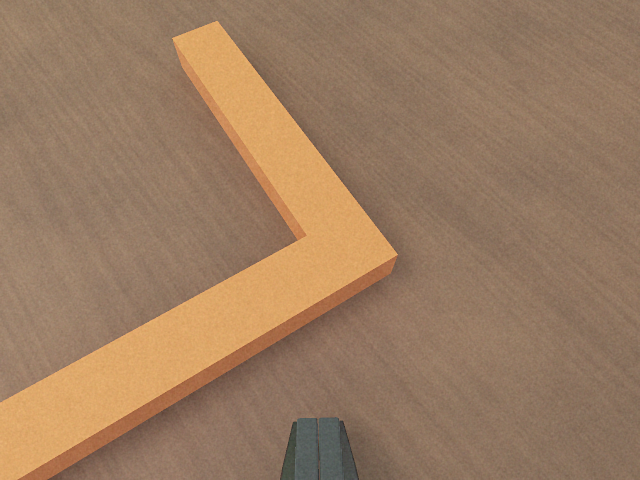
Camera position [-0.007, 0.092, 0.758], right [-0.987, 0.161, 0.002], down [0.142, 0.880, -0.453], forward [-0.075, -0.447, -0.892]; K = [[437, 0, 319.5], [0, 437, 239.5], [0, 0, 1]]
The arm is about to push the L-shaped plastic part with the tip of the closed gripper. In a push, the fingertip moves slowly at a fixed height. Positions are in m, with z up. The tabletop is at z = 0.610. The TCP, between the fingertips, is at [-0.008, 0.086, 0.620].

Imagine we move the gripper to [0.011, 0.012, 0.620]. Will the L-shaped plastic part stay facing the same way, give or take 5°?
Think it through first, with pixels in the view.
The push goes from [318, 441] to [233, 224].
In the view, it goes mostly up.
The center of mass is at [232, 227].
The push's line passes through the center of mass.
Pushing up, through the center of mass, slides it with almost no turn.
Answer: Yes
